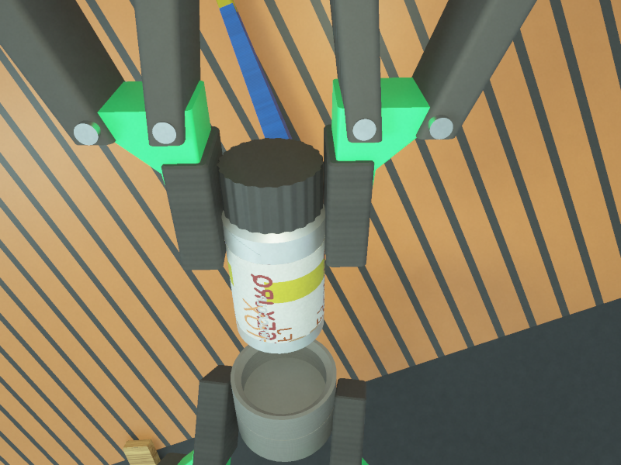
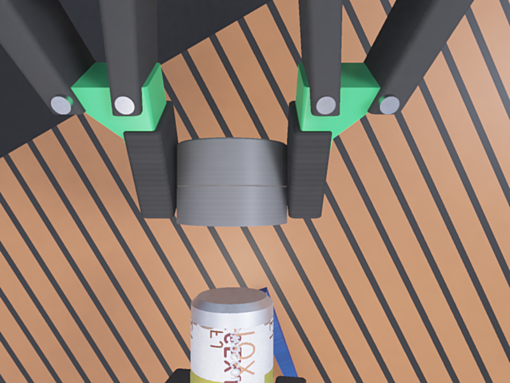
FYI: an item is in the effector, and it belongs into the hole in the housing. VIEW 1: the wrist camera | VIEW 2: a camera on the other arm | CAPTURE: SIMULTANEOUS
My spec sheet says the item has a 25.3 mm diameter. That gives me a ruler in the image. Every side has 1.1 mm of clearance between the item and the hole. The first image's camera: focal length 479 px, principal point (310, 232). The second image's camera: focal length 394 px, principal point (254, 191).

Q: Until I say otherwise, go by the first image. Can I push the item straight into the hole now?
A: Yes. It's lined up and straight, so push it straight in.
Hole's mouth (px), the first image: (283, 372)
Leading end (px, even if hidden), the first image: (280, 323)
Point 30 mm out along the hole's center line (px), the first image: (279, 305)
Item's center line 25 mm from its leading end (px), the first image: (276, 258)
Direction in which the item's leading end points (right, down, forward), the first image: [0.01, 0.81, 0.59]
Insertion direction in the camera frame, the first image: [0.01, 0.81, 0.59]
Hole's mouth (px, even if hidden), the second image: (232, 222)
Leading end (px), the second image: (232, 294)
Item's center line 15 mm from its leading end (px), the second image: (232, 343)
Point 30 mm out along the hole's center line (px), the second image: (232, 319)
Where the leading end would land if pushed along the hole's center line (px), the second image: (232, 222)
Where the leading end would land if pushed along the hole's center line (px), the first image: (283, 372)
